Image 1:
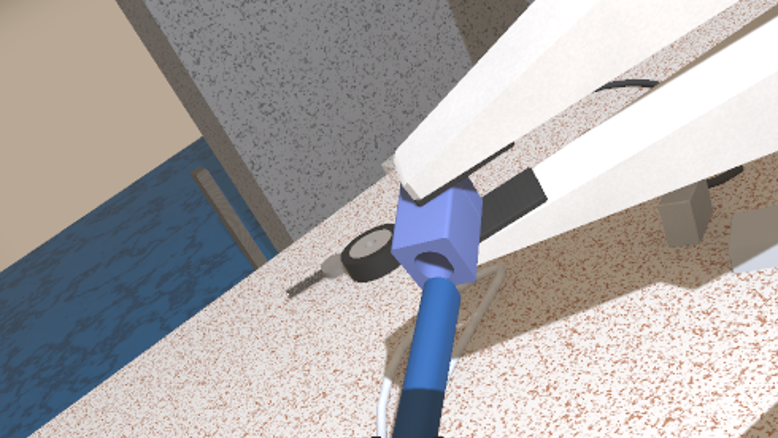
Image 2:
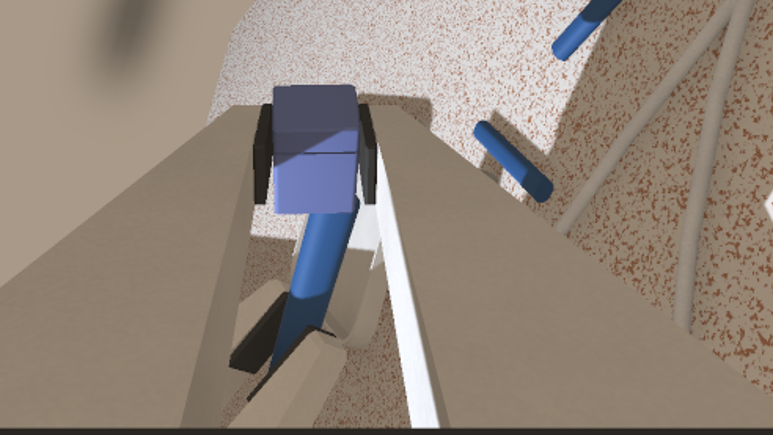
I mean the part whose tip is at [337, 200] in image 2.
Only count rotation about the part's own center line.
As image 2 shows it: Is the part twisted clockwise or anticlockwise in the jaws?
Clockwise
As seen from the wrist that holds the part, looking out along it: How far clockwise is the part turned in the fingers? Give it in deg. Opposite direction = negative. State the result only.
-26
